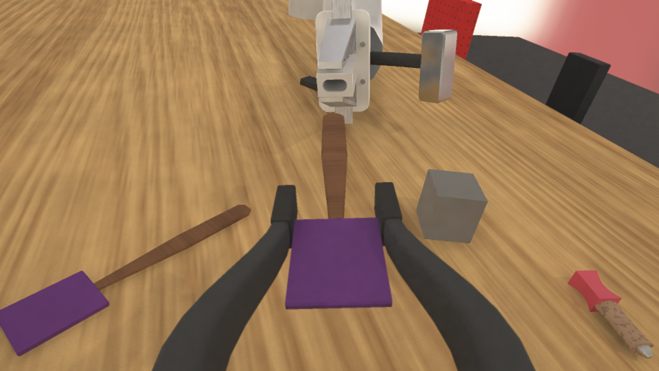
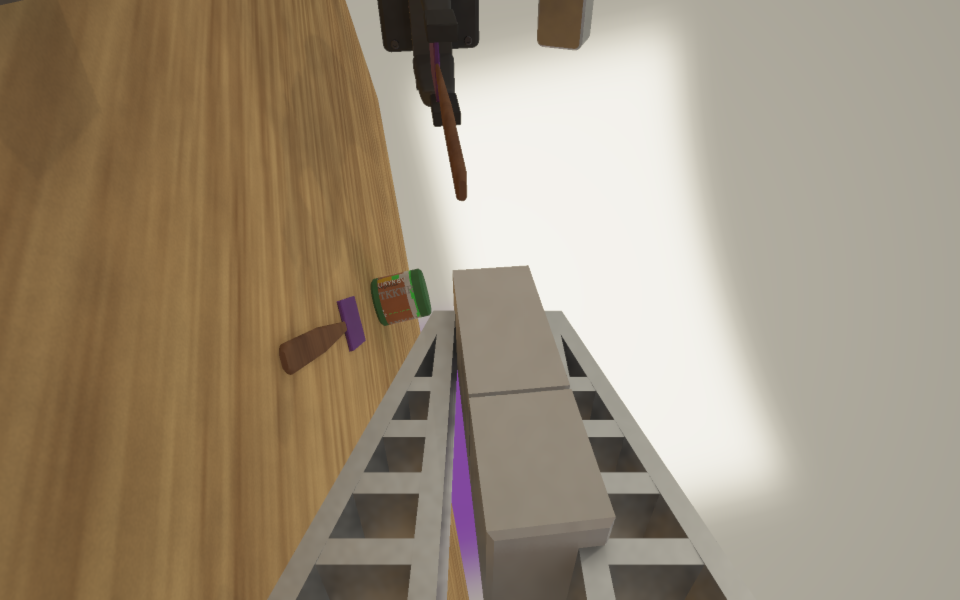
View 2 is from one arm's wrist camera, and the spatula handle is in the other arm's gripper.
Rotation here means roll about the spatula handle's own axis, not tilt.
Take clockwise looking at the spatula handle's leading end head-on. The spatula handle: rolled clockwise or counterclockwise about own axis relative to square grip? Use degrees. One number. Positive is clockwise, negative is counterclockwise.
0
